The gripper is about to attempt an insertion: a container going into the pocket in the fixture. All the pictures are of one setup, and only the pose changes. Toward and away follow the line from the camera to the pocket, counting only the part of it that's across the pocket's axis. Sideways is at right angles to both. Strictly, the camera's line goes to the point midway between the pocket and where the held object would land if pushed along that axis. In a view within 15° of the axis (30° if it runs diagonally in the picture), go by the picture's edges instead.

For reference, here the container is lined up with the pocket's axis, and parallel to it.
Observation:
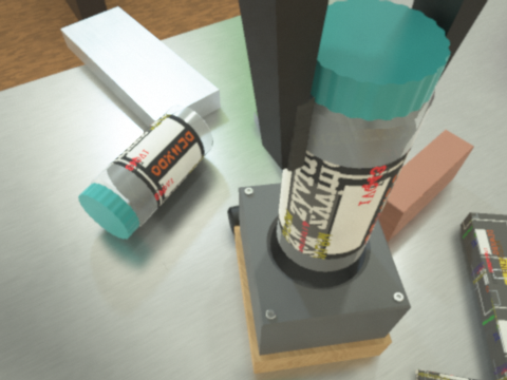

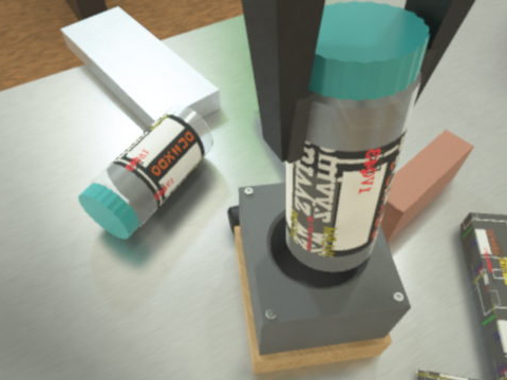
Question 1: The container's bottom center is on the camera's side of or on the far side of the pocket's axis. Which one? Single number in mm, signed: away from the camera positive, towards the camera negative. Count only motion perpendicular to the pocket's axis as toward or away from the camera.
2

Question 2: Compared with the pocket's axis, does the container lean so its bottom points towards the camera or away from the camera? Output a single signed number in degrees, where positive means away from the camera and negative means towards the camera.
-5
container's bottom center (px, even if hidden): (329, 238)
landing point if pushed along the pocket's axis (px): (328, 242)
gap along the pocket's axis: 4 mm

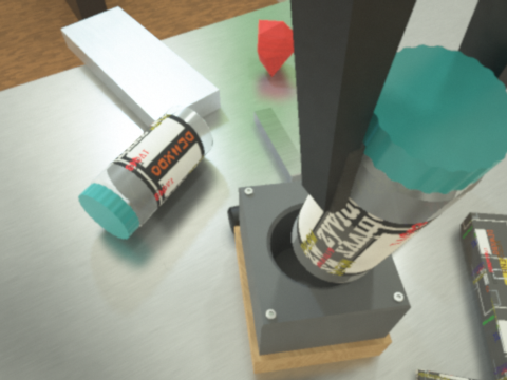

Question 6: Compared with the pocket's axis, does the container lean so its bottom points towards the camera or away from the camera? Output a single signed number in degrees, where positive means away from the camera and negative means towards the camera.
9
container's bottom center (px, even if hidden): (334, 241)
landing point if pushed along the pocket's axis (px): (332, 246)
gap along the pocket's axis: 5 mm

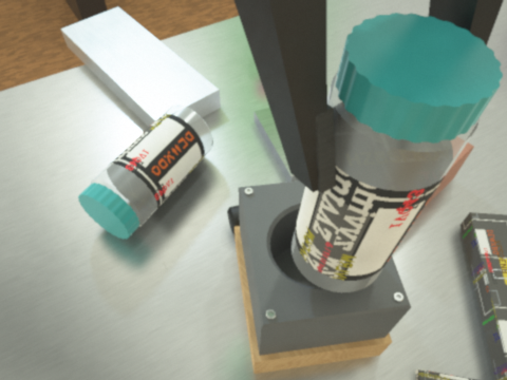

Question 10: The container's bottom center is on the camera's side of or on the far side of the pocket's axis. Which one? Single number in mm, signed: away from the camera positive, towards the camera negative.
-9

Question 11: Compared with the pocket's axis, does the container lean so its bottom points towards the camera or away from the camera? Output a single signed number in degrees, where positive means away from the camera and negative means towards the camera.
-2
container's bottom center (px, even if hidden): (336, 253)
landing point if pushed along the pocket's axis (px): (333, 262)
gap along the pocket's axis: 9 mm

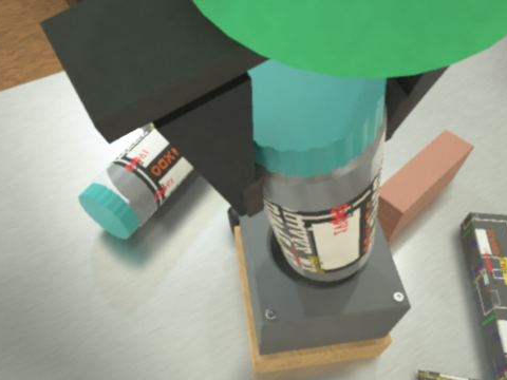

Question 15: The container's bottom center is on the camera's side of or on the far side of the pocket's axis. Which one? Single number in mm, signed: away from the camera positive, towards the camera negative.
-3

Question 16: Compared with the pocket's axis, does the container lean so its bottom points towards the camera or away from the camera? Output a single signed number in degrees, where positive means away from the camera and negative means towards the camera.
12
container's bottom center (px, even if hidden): (326, 239)
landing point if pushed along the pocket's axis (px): (323, 249)
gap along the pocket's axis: 10 mm

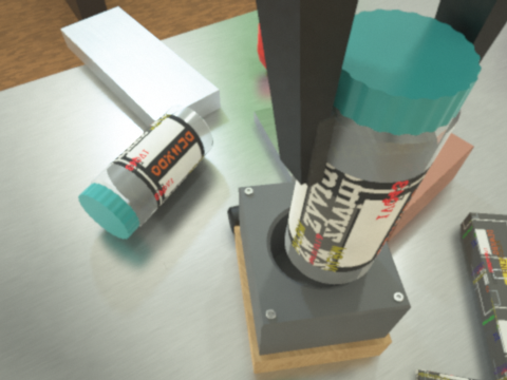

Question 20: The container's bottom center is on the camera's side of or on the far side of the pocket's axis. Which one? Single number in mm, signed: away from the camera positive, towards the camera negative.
-5

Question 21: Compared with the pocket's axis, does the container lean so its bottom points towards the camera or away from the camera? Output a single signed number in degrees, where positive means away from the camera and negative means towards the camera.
-1
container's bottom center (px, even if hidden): (329, 245)
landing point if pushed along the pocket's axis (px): (326, 254)
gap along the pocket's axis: 8 mm

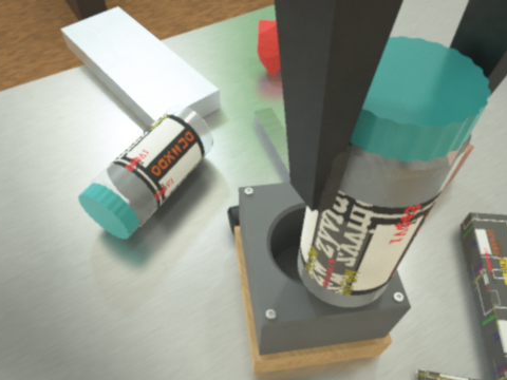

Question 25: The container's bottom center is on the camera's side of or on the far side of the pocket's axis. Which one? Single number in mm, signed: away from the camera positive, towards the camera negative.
-13

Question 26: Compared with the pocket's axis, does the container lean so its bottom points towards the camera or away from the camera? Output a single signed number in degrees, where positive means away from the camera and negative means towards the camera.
-2
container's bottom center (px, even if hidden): (342, 267)
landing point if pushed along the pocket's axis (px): (341, 271)
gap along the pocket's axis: 4 mm

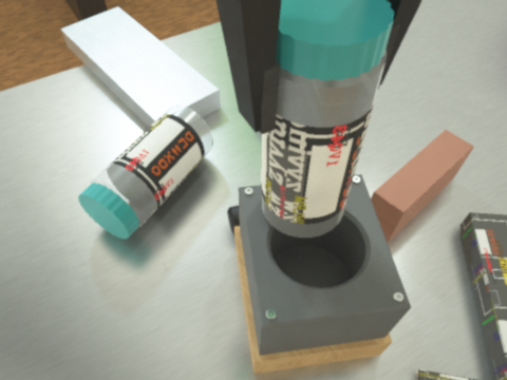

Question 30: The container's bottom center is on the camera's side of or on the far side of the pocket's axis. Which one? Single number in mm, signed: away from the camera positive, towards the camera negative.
20

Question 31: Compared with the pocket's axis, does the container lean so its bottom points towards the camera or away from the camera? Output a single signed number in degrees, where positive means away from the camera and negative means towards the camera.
-1
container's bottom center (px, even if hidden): (302, 206)
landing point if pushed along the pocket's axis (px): (302, 208)
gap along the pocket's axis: 2 mm
